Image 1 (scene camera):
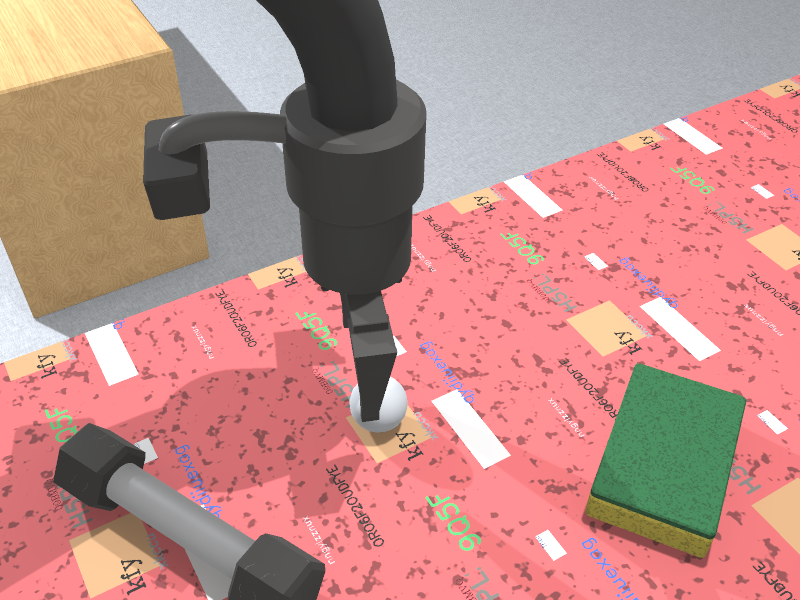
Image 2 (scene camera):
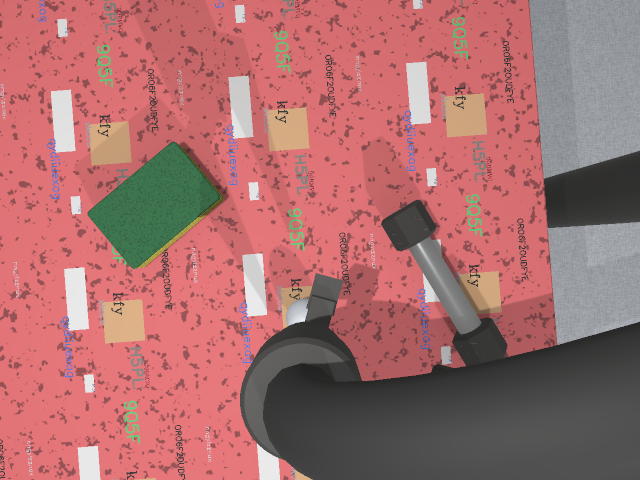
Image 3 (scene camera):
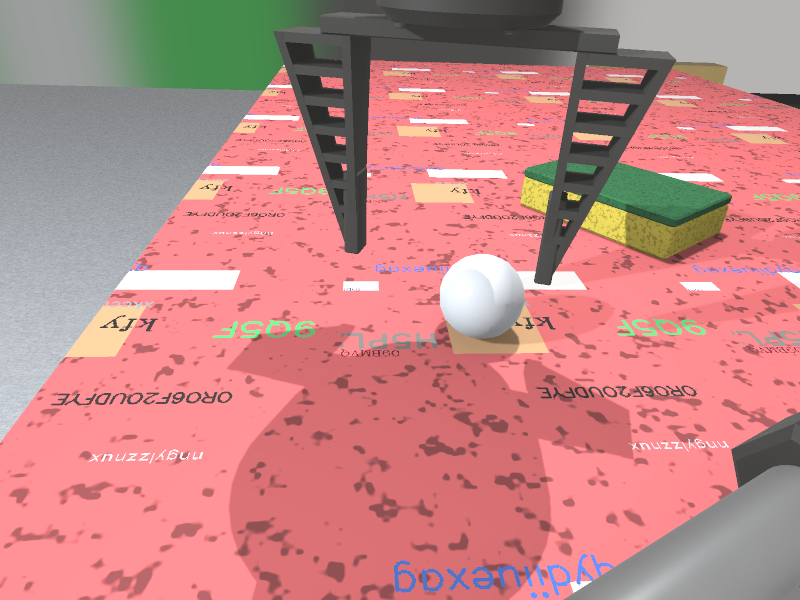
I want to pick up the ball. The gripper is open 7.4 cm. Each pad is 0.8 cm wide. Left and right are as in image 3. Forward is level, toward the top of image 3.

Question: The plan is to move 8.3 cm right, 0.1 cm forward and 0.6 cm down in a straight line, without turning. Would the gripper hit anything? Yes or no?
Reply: Yes
